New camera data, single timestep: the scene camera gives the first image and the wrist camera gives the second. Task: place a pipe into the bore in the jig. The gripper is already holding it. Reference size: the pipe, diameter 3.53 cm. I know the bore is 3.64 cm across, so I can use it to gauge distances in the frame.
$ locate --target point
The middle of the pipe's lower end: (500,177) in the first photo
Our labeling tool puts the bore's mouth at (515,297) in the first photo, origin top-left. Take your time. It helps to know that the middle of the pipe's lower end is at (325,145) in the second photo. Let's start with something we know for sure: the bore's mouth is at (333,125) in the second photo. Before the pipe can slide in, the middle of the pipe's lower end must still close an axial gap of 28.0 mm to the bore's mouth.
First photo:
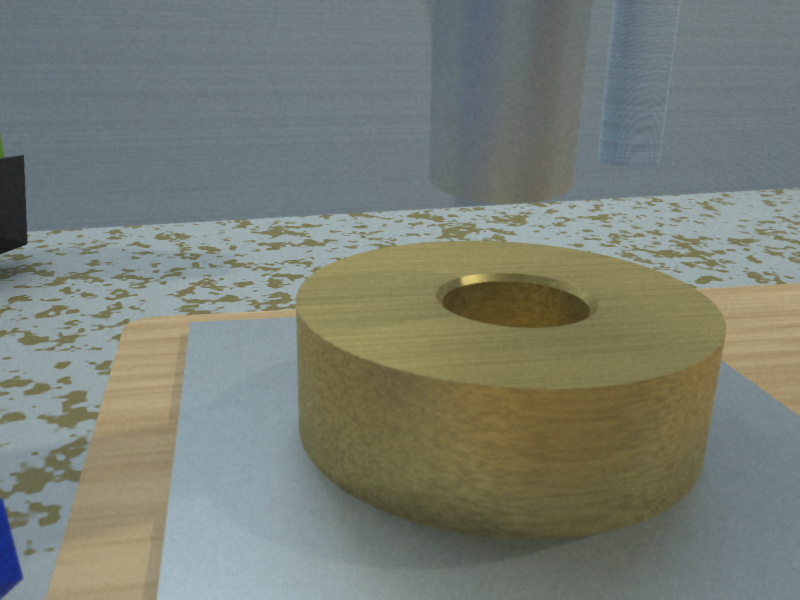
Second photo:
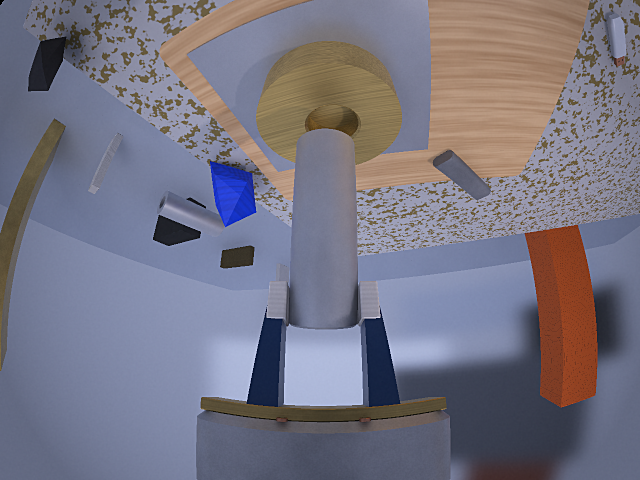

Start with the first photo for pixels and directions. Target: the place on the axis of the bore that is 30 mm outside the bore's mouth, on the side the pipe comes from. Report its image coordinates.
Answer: (525,177)
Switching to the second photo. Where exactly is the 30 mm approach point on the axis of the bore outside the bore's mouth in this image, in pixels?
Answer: (333,157)
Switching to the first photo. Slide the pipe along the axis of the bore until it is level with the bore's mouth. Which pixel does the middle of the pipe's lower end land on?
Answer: (493,285)
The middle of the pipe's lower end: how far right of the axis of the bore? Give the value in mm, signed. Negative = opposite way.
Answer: -5.8
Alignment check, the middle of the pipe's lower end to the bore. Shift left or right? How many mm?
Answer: Right, 5.8 mm
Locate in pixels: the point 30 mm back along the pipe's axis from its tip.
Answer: (508,52)
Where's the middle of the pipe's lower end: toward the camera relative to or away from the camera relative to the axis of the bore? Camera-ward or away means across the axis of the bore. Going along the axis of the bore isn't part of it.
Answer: Away
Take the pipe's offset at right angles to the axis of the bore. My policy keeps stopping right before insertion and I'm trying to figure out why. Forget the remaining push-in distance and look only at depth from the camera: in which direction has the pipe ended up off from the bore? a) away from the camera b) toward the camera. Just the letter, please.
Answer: a
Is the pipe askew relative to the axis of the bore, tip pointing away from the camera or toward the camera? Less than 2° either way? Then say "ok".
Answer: Away
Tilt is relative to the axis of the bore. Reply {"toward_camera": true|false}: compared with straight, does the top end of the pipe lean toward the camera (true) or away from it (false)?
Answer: {"toward_camera": true}
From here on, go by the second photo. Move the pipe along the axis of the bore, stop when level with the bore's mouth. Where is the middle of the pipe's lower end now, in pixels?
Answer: (325,116)
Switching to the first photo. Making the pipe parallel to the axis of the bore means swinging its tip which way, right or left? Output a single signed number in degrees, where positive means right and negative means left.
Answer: 0
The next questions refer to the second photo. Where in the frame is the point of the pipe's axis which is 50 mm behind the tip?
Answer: (324,223)
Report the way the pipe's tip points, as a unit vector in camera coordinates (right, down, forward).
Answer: [0.01, -0.98, 0.20]
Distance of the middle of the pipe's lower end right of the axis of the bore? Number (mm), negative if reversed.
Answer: -5.1
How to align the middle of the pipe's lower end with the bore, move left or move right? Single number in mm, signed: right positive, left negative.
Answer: 5.1
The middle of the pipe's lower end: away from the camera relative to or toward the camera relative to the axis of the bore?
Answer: Toward
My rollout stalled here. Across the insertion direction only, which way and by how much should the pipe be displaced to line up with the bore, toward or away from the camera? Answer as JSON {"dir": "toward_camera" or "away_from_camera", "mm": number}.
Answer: {"dir": "away_from_camera", "mm": 8.9}
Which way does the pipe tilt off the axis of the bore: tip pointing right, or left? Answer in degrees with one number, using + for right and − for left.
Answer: 1
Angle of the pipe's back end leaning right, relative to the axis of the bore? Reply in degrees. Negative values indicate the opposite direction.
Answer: -1
